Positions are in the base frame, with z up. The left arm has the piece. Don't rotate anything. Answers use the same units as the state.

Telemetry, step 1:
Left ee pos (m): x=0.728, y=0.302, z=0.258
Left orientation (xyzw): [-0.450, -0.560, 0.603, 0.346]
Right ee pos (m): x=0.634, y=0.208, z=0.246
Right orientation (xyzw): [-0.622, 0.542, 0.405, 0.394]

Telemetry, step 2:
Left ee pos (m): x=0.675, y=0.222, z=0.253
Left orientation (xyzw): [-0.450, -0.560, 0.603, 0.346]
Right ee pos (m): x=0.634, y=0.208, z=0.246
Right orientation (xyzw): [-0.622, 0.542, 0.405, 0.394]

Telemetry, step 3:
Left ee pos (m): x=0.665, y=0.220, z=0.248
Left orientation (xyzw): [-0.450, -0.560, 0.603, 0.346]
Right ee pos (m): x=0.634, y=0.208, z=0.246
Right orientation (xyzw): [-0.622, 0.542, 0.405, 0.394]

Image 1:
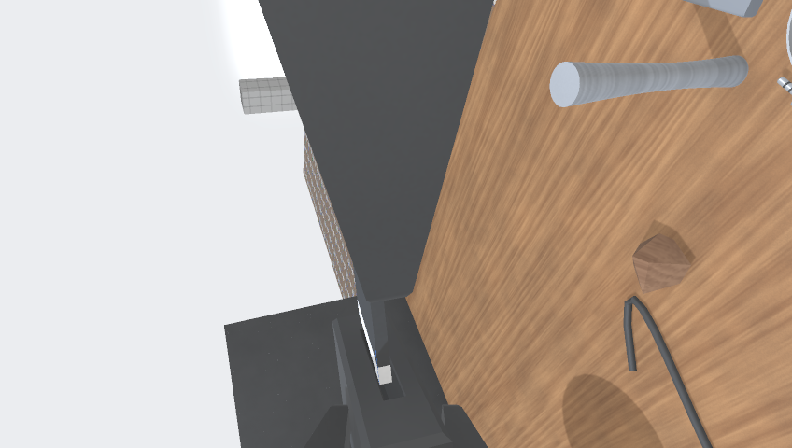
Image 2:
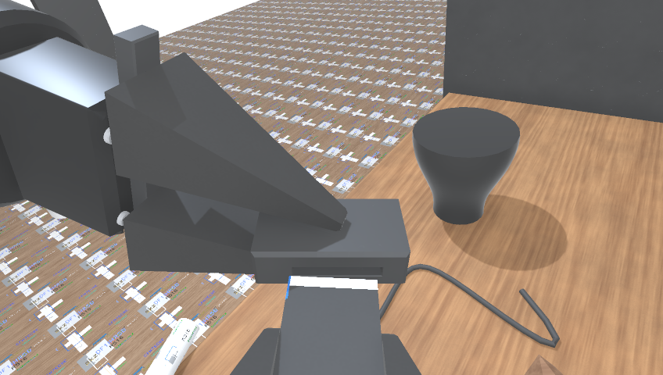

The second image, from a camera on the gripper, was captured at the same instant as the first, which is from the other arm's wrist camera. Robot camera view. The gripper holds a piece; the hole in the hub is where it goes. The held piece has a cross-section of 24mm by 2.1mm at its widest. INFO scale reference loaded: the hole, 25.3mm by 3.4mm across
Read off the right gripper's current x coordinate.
0.634 m
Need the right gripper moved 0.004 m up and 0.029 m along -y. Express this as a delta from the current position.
x=0.000, y=-0.029, z=0.004
